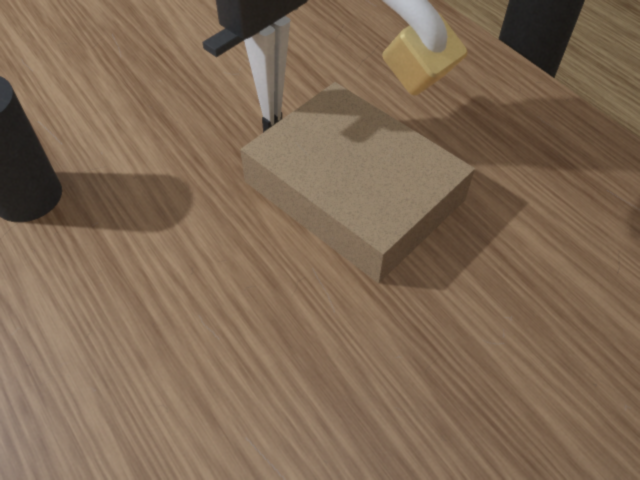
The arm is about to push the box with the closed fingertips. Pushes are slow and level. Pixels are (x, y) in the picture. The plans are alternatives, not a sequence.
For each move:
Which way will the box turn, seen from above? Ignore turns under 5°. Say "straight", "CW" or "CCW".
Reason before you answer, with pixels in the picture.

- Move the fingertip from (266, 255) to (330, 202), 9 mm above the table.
Center of mass: (355, 175)
The line of the push goes through the center of mass.
That leaves almost no lever to turn it.
Answer: straight

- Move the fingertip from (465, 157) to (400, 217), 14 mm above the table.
Center of mass: (355, 175)
Looking along the push, its line passes 45 mm left of the center of mass.
Pushing on the left turns it clockwise.
Answer: CW

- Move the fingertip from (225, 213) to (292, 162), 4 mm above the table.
Center of mass: (355, 175)
Looking along the push, its line passes 48 mm left of the center of mass.
Pushing on the left turns it clockwise.
Answer: CW
